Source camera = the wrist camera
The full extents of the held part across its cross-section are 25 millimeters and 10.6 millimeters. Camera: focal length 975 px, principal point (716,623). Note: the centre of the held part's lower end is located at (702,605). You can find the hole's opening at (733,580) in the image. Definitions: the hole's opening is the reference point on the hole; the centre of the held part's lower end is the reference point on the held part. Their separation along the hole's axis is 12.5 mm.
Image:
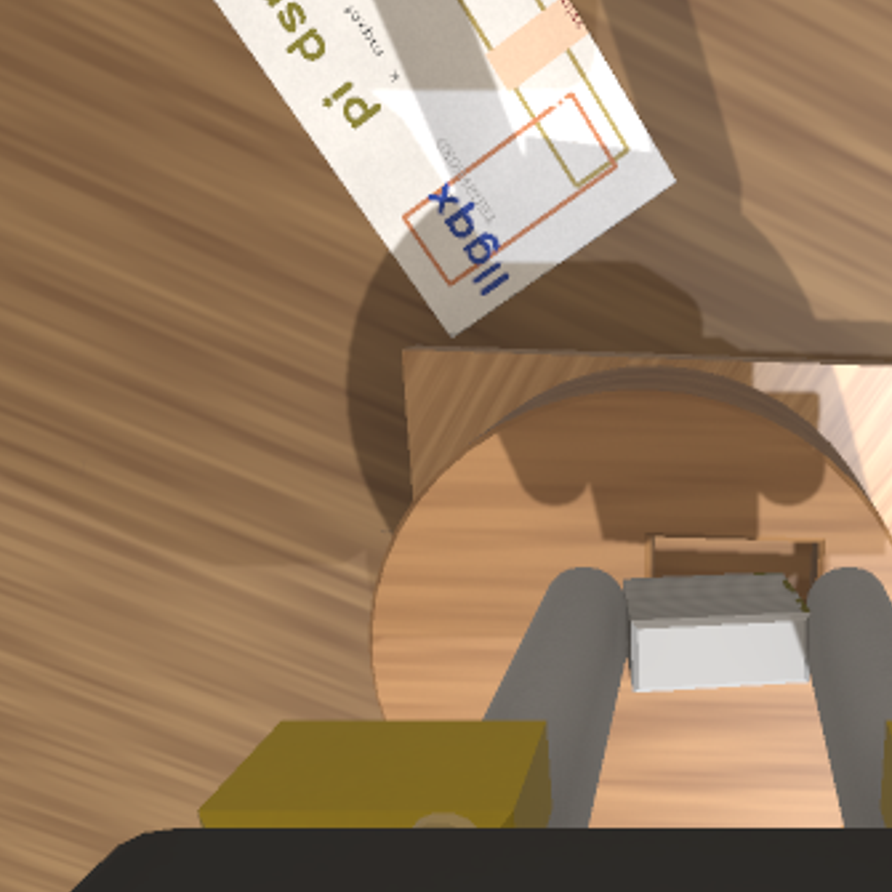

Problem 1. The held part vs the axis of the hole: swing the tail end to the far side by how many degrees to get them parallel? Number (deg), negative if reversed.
1

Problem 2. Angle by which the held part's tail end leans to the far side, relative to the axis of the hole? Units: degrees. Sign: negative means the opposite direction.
-1

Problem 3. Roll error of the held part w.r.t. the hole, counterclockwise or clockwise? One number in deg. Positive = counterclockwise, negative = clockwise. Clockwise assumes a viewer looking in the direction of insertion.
2

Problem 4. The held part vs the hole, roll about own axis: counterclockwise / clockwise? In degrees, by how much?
Counterclockwise, 2°

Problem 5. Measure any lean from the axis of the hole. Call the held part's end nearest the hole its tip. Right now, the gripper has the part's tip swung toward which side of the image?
Left

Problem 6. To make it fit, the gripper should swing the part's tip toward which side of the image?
Right

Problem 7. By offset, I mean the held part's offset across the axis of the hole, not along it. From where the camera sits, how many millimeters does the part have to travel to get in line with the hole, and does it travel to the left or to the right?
5 mm, to the right

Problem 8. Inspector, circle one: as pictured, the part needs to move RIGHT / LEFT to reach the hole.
Right
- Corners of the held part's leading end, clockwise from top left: (628,582), (774,576), (773,627), (630,635)
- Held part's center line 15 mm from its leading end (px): (716,638)
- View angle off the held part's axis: 20°
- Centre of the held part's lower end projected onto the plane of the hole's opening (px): (703,580)
